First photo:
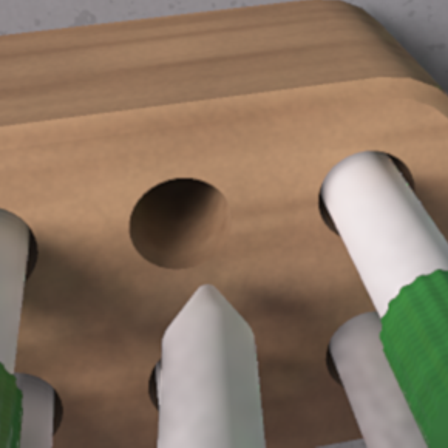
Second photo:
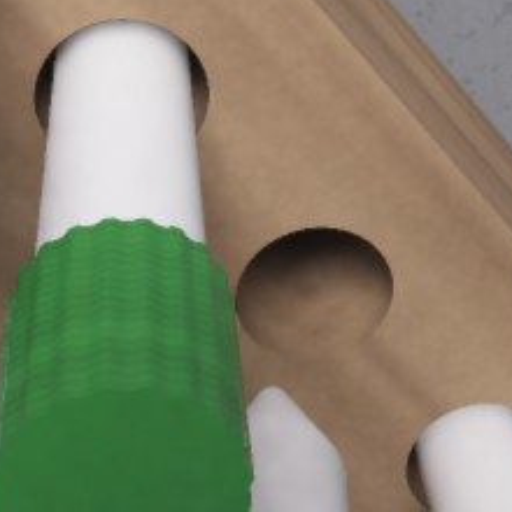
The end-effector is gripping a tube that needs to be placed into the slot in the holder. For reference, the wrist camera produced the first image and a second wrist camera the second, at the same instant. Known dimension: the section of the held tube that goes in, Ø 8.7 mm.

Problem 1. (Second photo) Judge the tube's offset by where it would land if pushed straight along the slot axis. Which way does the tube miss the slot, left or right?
left
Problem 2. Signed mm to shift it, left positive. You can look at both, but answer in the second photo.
-4.0 mm
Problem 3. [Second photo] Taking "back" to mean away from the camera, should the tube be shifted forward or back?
forward
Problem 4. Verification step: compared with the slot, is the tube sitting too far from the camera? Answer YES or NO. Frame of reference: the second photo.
YES
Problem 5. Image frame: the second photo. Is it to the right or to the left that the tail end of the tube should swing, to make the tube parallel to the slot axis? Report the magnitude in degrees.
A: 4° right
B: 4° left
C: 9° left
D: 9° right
A
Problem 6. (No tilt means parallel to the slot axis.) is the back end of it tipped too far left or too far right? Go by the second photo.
left
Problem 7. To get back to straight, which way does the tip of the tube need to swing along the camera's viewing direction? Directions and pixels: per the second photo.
Toward the camera
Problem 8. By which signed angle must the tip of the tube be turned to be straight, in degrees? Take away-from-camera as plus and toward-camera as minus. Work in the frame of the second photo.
-5°
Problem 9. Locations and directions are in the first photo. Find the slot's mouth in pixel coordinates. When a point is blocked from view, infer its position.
(180,224)
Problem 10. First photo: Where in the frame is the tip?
(207,293)
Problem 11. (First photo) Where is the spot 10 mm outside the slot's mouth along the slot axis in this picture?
(191,280)
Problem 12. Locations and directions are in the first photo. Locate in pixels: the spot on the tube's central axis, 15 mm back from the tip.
(210,404)
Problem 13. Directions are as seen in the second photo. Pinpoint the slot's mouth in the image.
(314,294)
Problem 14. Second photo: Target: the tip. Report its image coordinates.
(272,401)
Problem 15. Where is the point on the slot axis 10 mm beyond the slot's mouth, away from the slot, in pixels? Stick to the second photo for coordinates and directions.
(335,394)
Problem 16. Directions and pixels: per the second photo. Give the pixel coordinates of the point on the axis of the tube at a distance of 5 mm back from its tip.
(273,451)
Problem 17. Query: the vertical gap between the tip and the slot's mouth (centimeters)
0.45 cm
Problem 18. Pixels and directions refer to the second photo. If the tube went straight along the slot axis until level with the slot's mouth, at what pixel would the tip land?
(265,356)
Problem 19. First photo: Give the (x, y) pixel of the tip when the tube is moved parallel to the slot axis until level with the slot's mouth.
(202,267)
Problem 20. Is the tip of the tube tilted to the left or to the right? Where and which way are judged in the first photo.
The tip is tilted to the right.
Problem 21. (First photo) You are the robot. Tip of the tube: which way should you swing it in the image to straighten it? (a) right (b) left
b
